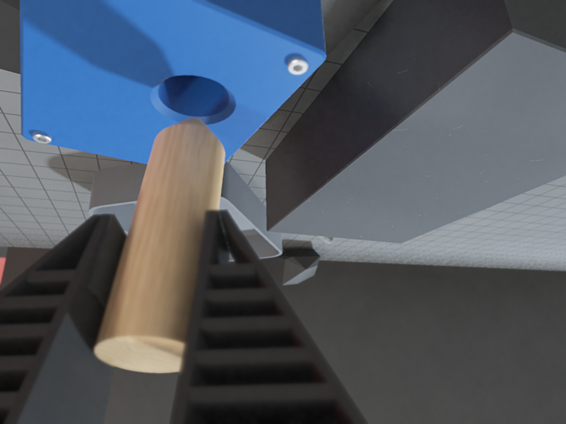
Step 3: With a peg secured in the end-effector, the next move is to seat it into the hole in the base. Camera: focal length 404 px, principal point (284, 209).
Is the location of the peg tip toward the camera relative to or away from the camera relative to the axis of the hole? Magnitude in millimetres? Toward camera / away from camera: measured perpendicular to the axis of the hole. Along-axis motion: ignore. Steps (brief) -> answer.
Tip at (194, 125), hole at (194, 102)
Gap along the axis ≈ 6.6 mm
Pushed straight in, it lands at (196, 103)
Its miss has a component of 0.6 px away from the camera
Scale that way ≈ 2.25 px/mm
Offset = 0.6 / 2.25 = 0.3 mm
Answer: Away, 0.3 mm

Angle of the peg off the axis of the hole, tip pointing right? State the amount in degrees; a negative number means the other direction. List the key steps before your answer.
Tip at (194, 125)
50 mm back along its center line: (159, 305)
If it were straight, that would be at (185, 328)
The difference has a component of 24.8 px left
At about 5.32 px/mm, that's 24.8 / 5.32 = 4.7 mm
Its back end leans asin(4.7 / 50) = 5° that way, so its tip points right
Answer: +5

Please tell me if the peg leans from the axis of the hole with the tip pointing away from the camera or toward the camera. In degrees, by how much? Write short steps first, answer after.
If it were straight, the peg would be seen about 58° from end-on
It's seen about 40° from end-on
Its back end leans 58 - 40 = 18° toward the camera, so its tip points away from the camera
Answer: Away, 18°
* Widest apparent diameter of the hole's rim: 73 px
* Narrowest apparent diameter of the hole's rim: 41 px
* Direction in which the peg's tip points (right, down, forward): [-0.01, -0.77, 0.63]
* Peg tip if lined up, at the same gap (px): (193, 124)
